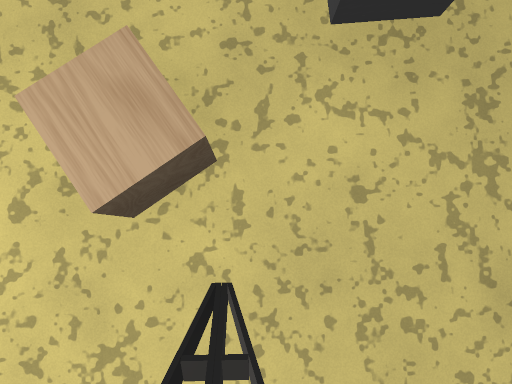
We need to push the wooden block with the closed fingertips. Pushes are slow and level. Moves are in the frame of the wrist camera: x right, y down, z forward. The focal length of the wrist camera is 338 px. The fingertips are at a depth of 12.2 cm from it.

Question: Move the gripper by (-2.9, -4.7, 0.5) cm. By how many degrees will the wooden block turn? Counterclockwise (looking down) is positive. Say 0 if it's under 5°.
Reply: 0
